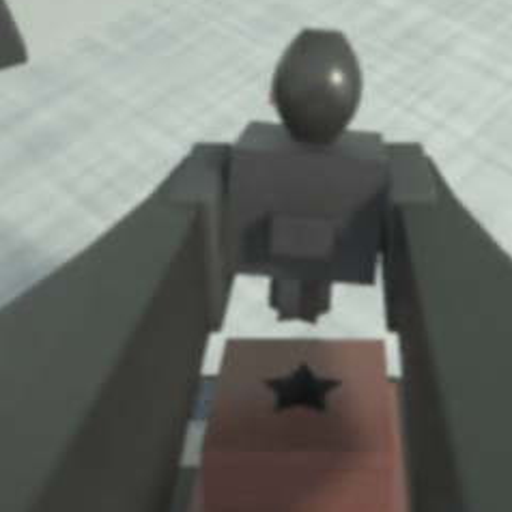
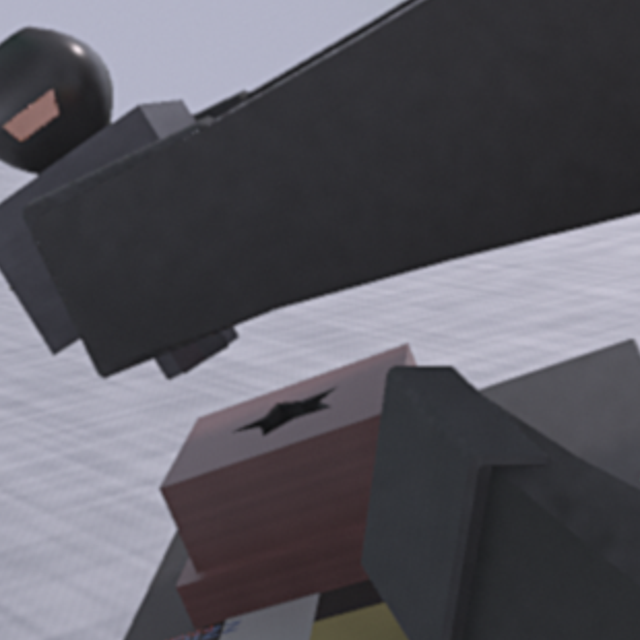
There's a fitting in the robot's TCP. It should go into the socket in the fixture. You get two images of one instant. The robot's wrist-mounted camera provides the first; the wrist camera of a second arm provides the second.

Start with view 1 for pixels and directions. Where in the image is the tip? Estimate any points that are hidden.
(298, 313)

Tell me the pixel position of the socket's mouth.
(301, 389)

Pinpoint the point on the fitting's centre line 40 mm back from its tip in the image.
(322, 29)

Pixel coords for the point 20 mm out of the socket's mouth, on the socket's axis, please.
(299, 263)

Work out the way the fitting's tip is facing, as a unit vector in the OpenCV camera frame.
[-0.09, 0.97, 0.23]

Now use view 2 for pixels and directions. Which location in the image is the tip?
(205, 359)

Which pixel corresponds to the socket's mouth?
(288, 412)

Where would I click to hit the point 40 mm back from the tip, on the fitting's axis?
(6, 44)

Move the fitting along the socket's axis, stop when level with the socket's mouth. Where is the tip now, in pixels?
(236, 432)

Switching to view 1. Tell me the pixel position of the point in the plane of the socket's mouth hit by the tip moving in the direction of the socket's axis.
(299, 364)

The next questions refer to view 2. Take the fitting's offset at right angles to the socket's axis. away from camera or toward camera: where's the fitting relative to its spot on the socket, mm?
away from camera, 0.7 mm

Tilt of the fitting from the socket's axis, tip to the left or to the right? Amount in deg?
right, 9 degrees

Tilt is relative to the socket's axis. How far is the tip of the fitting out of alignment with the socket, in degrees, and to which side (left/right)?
9 degrees, right

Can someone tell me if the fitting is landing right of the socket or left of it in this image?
It's landing left of it.

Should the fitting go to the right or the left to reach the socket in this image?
The right

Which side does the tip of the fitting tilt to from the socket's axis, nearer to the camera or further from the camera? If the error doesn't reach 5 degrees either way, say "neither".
nearer

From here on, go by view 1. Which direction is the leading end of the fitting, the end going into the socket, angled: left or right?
left

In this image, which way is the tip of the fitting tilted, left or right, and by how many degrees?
Left, 5 degrees
